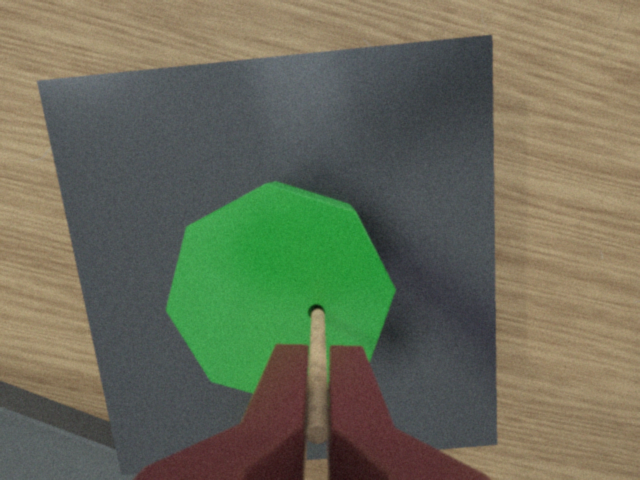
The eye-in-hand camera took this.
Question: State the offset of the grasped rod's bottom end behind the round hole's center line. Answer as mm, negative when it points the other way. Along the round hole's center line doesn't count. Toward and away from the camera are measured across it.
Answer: -0.2
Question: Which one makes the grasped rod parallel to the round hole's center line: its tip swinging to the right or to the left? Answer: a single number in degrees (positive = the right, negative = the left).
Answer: 0
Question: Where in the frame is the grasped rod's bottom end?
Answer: x=318, y=315
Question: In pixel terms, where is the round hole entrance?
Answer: x=316, y=312
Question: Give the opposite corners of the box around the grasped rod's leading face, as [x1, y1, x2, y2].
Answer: [311, 309, 324, 321]
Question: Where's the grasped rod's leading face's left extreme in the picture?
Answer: x=311, y=315
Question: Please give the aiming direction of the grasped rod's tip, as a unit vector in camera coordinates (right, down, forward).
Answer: [0.00, -0.18, 0.98]
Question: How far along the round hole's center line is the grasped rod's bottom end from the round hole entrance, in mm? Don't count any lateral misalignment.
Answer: 3.0 mm
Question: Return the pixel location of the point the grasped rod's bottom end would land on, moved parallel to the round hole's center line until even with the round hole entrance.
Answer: x=318, y=311
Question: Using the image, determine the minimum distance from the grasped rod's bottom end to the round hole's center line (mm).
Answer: 0.6
